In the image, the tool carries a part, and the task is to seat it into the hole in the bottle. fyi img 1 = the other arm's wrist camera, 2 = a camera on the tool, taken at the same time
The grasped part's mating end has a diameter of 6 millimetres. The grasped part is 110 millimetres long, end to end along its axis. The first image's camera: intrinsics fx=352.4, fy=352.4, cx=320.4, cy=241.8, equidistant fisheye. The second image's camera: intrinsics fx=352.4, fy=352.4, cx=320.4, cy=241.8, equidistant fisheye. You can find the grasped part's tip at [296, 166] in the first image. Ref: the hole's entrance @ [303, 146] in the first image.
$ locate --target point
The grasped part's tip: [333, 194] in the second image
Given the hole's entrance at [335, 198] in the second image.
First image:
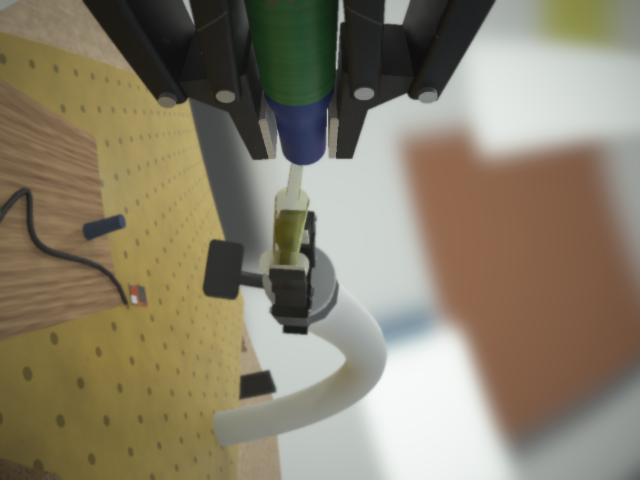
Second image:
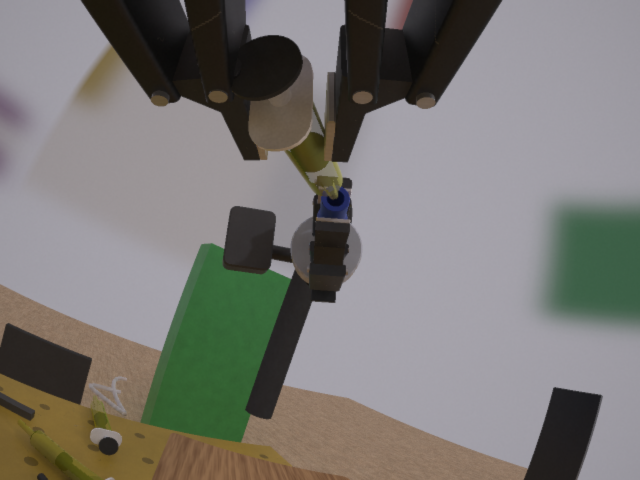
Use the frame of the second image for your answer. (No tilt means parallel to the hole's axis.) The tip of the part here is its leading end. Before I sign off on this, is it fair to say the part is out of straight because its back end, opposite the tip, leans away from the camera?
No
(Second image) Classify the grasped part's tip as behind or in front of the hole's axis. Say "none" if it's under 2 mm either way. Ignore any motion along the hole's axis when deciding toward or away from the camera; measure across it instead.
In front
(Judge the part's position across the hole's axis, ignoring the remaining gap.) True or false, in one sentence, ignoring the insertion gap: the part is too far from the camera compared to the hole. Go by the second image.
False, it is not too far from the camera.
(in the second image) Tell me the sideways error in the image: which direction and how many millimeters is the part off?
Left, 1.4 mm
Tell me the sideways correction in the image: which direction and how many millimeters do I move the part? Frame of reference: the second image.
Right, 1.4 mm
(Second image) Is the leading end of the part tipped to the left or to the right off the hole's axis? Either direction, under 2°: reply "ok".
Right
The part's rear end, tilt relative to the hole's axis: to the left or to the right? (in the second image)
Left
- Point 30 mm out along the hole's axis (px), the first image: [306, 182]
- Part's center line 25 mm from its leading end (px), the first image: [292, 201]
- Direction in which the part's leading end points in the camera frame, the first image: [0.14, -0.45, -0.88]
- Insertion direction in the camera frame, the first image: [0.00, -0.27, -0.96]
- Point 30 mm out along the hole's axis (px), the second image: [339, 173]
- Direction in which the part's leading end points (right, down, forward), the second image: [0.18, 0.15, 0.97]
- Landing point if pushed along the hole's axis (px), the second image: [332, 203]
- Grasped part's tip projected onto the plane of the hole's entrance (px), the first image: [294, 150]
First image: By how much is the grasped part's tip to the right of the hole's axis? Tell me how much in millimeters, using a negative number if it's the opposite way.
-3.4
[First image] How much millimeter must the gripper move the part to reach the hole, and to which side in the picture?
3.4 mm to the right
